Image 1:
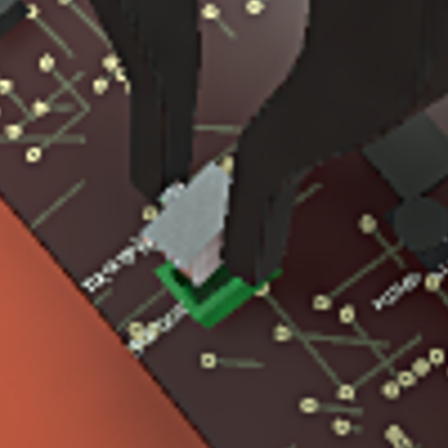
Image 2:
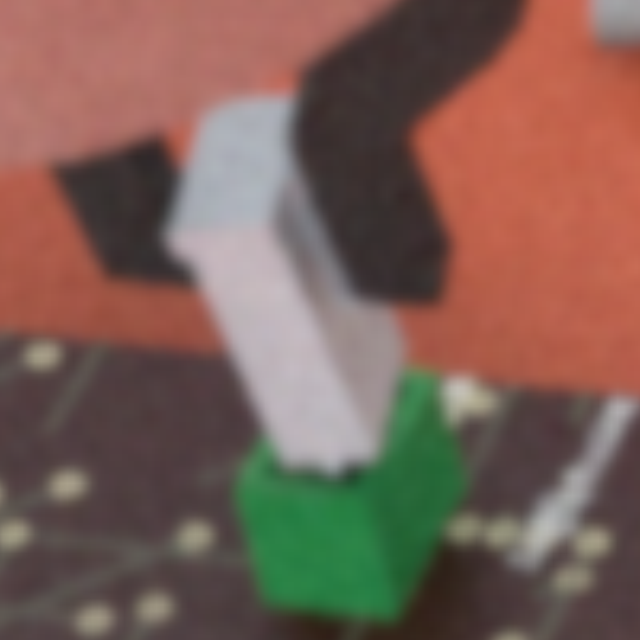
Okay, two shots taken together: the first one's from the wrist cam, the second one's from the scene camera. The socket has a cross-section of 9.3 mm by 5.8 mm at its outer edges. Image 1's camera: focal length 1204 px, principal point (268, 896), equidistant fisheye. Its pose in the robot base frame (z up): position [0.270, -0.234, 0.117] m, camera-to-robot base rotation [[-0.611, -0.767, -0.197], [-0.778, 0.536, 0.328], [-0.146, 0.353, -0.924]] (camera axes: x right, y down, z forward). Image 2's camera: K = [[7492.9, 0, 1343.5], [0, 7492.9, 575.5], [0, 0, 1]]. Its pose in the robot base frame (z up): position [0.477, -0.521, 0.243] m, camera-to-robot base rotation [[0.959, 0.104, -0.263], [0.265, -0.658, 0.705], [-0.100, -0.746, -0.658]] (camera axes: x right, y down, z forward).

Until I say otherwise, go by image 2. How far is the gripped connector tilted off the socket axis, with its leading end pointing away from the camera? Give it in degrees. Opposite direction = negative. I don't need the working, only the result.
+2

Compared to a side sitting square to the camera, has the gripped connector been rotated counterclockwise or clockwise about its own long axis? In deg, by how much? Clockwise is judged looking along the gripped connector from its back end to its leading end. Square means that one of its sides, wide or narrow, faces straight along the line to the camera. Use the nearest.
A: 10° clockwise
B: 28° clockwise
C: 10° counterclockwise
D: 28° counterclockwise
B

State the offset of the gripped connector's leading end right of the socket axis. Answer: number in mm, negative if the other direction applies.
+0.8

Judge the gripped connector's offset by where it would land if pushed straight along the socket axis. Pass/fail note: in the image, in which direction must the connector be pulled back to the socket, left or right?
Left

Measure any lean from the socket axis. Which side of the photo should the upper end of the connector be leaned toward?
The right.

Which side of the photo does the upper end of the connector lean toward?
The left.

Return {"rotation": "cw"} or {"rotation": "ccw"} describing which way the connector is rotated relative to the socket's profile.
{"rotation": "ccw"}

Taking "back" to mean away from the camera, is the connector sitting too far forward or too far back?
too far forward

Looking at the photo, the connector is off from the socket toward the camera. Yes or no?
Yes
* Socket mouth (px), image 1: (212, 266)
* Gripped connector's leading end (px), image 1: (208, 244)
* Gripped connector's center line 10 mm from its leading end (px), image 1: (203, 230)
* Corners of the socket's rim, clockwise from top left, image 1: (168, 272), (227, 225), (257, 260), (197, 307)
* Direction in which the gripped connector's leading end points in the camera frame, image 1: [0.01, -0.37, 0.93]
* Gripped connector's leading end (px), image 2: (347, 409)
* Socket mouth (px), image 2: (338, 429)
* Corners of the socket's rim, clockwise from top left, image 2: (320, 373), (413, 382), (355, 486), (262, 476)
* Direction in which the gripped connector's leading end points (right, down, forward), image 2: [0.22, 0.68, 0.70]
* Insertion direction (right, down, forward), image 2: [0.10, 0.75, 0.66]
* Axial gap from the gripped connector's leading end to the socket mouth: 2.9 mm
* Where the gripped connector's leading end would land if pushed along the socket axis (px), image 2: (357, 448)
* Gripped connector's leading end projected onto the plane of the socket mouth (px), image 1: (212, 248)
